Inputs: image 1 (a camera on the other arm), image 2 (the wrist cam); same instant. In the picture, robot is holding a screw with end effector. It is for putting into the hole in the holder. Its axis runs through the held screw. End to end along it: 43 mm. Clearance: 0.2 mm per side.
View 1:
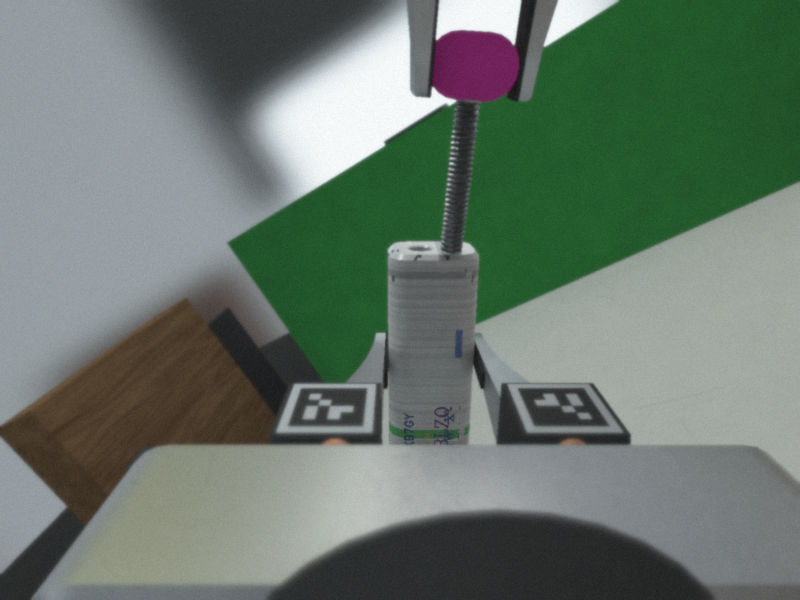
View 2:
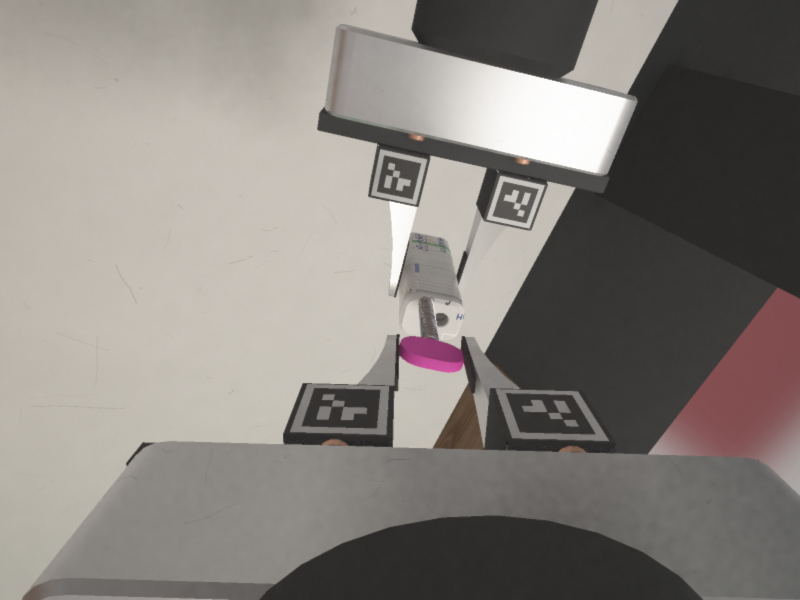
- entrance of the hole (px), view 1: (420, 248)
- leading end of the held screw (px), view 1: (450, 251)
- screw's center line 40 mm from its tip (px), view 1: (473, 48)
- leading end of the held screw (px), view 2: (425, 303)
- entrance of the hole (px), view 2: (440, 320)
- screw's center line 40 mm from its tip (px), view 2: (432, 359)
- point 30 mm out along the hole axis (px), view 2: (448, 378)
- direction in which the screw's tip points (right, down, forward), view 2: [0.01, -0.33, 0.94]
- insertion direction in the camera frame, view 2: [0.00, -0.50, 0.87]
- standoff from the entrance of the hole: 1 mm
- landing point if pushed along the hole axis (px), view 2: (425, 302)
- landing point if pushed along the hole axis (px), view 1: (450, 254)
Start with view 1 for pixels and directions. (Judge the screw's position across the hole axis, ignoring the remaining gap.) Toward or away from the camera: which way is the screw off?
Toward the camera
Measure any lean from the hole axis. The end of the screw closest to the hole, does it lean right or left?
It leans left.
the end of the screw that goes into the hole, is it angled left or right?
left
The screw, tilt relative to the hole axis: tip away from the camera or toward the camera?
away
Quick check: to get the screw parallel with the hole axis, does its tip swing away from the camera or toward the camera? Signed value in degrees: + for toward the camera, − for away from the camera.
9
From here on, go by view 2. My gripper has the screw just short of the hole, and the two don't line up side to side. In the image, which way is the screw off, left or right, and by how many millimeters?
Left, 4 mm
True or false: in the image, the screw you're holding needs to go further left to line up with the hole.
False
